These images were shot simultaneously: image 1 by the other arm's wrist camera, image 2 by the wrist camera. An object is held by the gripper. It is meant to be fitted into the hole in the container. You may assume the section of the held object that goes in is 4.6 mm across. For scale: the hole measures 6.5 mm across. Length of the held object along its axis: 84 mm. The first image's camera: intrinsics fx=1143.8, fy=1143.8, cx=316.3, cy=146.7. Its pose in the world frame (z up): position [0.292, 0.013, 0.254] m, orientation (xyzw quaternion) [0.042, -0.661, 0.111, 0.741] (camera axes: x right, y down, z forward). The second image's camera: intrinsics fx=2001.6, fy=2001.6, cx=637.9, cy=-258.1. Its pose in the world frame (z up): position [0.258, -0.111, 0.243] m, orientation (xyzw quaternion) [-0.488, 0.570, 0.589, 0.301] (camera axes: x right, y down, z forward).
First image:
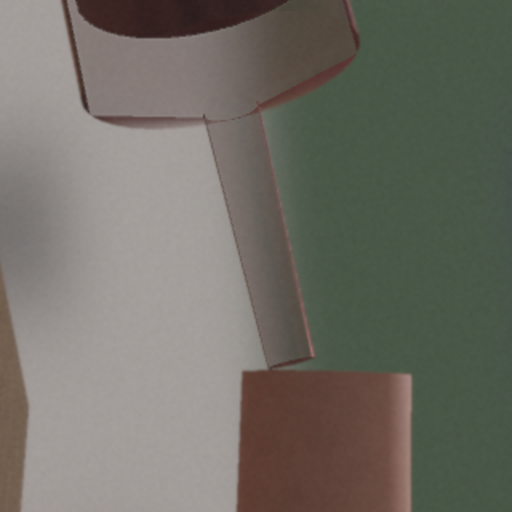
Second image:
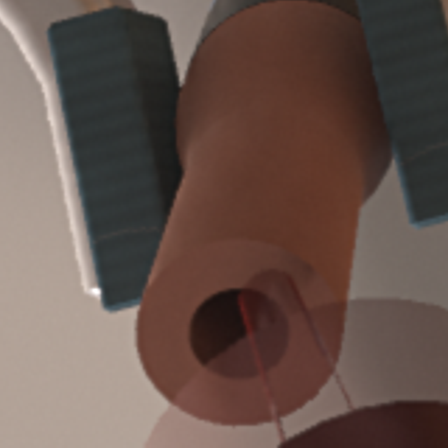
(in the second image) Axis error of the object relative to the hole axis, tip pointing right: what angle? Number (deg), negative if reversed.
-15

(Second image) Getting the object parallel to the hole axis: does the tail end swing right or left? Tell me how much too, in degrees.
left, 15 degrees

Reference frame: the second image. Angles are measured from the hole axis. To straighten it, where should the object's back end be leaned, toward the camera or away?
It should be leaned away from the camera.

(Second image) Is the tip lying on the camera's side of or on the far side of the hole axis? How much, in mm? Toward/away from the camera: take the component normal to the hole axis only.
camera's side, 3.3 mm

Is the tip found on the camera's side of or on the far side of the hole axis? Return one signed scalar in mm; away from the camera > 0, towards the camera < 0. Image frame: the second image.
-3.3

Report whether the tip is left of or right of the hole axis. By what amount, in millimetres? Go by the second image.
right, 1.3 mm

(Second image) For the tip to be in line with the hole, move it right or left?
left
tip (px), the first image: [291, 362]
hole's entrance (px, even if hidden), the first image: [326, 373]
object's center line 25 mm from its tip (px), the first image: [219, 63]
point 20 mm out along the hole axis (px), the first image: [331, 124]
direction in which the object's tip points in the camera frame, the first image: [0.24, 0.93, -0.28]
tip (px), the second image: [268, 296]
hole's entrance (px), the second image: [239, 333]
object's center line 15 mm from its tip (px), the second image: [314, 416]
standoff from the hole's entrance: 0.6 mm
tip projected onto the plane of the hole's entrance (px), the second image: [269, 291]
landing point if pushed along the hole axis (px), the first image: [291, 371]
